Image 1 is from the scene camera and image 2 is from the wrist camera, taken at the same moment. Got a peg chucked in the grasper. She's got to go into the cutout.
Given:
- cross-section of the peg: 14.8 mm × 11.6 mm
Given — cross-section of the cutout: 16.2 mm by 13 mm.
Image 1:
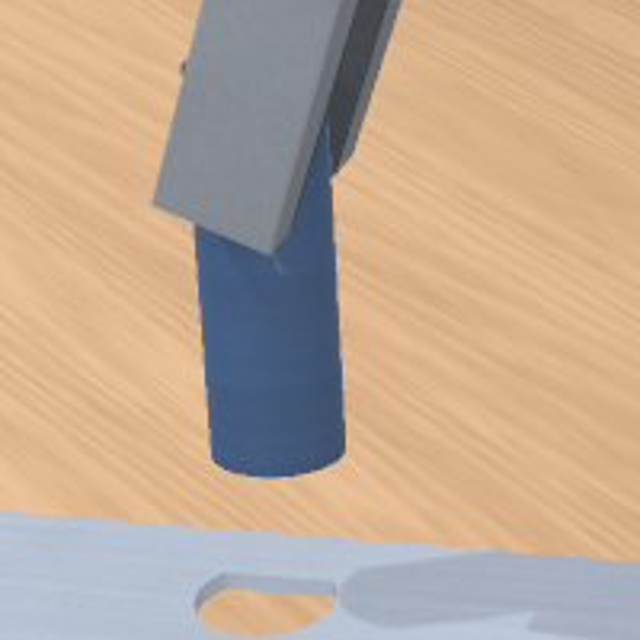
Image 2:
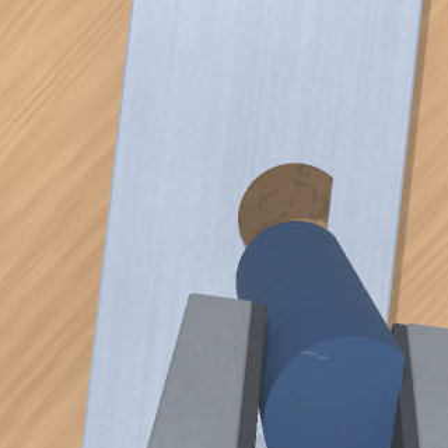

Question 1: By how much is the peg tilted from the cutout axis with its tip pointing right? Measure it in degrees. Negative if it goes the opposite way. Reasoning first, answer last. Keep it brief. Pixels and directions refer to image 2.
Tip at (294, 279)
30 mm back along its center line: (327, 365)
If it were straight, that would be at (302, 362)
The difference has a component of 24.5 px right
At about 10.08 px/mm, that's 24.5 / 10.08 = 2.4 mm
Its tail end leans asin(2.4 / 30) = 5° that way, so its tip points left
Answer: -5
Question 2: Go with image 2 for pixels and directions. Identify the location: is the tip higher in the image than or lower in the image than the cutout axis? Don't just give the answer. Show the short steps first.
Tip at (294, 279), cutout at (294, 219)
Gap along the axis ≈ 19.5 mm
Pushed straight in, it lands at (291, 242)
Its miss has a component of 23.3 px toward the bottom of the picture
Scale that way ≈ 7.01 px/mm
Offset = 23.3 / 7.01 = 3.3 mm
Answer: Lower
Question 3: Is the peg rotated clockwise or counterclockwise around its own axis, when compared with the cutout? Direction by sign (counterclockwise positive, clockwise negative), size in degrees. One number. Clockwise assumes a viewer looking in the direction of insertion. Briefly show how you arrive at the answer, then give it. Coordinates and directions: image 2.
Across its tip, its midline runs from (248, 274) to (339, 285)
Matched to the cutout, that would run from (248, 276) to (340, 283)
So it's rolled about 2° clockwise
Answer: -2
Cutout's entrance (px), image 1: (265, 598)
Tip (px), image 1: (278, 450)
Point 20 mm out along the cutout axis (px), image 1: (249, 443)
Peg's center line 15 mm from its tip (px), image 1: (270, 322)
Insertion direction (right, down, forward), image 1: [0.02, 0.85, 0.52]
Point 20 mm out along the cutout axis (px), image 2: (298, 254)
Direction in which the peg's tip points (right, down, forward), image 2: [-0.12, 0.00, 0.99]
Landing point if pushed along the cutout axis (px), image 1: (293, 601)
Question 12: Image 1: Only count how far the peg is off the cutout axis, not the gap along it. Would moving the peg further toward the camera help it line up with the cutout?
No
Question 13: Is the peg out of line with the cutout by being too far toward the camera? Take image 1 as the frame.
Yes
